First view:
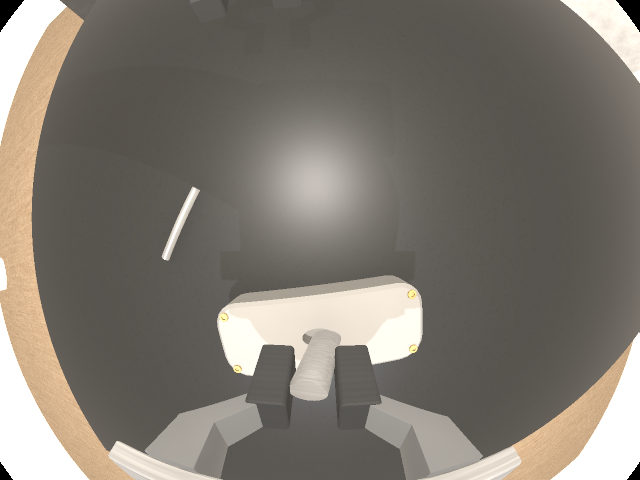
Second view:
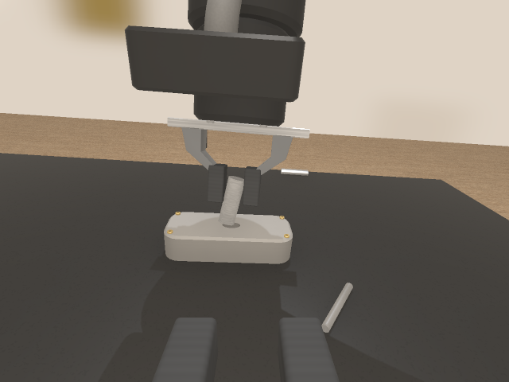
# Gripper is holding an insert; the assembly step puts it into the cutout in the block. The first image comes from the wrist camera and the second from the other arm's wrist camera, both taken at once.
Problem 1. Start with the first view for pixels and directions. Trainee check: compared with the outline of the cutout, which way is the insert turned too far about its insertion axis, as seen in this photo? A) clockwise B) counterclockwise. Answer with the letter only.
A
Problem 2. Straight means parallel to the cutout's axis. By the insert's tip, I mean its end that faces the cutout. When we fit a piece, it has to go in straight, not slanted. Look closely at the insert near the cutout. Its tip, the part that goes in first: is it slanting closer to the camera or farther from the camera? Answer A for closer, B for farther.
A
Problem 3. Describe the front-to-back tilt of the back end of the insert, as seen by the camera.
Leaning away from the camera
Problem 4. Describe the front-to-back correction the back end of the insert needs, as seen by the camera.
Leaning toward the camera
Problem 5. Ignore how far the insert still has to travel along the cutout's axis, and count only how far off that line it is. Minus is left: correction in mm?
-4 mm
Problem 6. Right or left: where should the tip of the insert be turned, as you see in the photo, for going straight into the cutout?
left
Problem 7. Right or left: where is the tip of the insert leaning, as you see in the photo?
right
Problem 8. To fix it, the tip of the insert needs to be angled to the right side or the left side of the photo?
It needs to be angled to the left side.
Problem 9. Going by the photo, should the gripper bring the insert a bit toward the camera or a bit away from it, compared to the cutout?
A bit away from the camera, 1 mm.
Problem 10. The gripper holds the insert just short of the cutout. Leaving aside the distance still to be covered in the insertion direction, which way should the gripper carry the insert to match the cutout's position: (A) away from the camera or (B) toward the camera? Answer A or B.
A
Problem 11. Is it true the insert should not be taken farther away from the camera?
No
